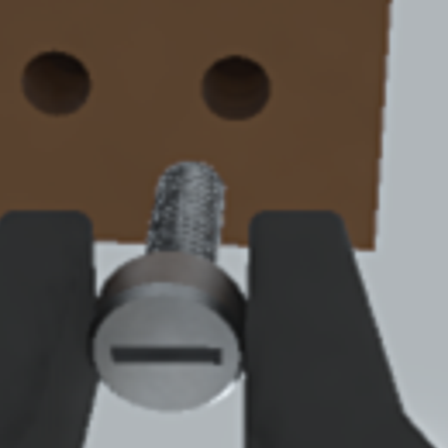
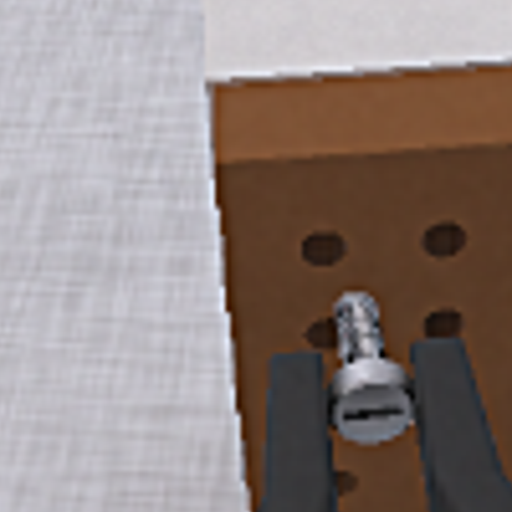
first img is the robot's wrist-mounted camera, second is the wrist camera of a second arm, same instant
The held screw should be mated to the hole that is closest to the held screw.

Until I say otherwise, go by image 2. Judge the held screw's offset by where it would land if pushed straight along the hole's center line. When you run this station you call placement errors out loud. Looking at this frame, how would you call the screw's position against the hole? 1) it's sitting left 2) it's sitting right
2
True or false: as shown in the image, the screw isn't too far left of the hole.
True
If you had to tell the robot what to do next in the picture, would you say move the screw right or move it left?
I'd say move it left.
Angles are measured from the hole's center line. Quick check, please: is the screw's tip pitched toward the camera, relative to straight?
No
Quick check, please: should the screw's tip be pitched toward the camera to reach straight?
Yes
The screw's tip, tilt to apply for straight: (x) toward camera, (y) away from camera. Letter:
x
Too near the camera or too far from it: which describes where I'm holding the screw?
Too near the camera.
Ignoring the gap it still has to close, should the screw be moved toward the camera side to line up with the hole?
No
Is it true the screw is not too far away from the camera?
Yes
